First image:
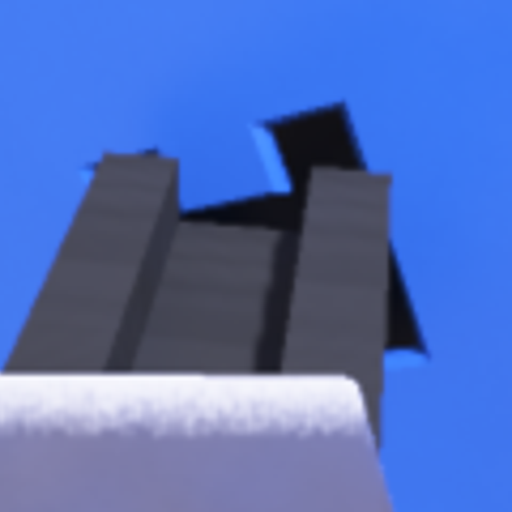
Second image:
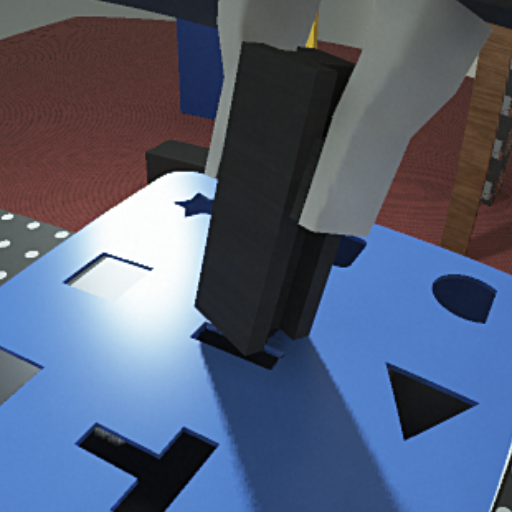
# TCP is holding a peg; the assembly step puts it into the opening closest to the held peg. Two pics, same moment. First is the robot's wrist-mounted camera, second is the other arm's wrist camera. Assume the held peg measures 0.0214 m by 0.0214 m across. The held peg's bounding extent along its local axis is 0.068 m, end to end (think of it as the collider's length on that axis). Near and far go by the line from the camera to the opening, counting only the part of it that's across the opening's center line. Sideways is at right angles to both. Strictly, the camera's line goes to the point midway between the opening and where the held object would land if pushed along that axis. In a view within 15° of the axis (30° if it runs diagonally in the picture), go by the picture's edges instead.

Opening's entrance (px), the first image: (253, 264)
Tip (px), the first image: (241, 279)
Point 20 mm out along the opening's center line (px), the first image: (169, 413)
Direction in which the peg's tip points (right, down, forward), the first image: [0.18, -0.59, 0.78]
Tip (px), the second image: (251, 320)
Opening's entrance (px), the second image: (252, 328)
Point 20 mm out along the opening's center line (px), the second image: (255, 262)
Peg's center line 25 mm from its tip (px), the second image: (273, 235)
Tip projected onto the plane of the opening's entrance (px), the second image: (251, 328)
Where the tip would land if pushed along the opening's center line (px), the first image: (250, 264)
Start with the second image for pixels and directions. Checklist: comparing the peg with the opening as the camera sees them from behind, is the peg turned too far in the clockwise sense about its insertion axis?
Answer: Yes
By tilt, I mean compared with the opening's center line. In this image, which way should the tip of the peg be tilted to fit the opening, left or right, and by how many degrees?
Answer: Right, 9.2 degrees
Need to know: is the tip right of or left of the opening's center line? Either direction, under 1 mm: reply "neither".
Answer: neither
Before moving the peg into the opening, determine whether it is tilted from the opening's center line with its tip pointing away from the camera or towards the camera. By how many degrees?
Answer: 3.9° towards
